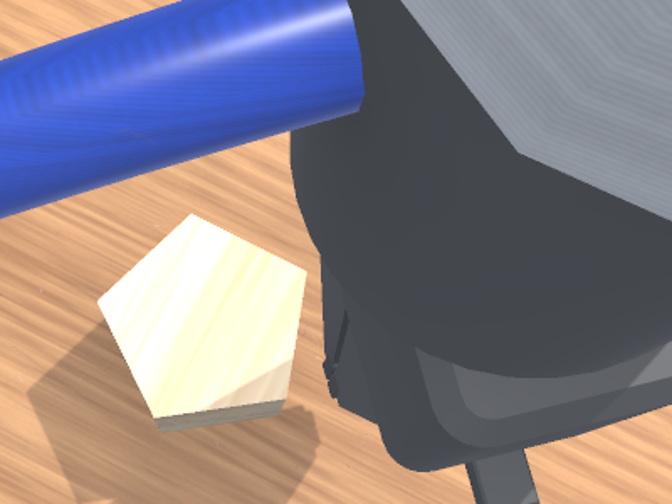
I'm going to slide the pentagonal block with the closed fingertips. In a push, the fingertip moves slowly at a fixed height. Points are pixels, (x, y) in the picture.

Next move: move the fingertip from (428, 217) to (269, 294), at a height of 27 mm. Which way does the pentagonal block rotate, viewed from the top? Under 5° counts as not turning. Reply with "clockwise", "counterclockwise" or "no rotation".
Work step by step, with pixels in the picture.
In the picture, it goes mostly left.
The center of mass is at (207, 333). Projected to the push's height, it's at (207, 326).
The push's line passes through the center of mass.
Pushing left, through the center of mass, slides it with almost no turn.
Answer: no rotation
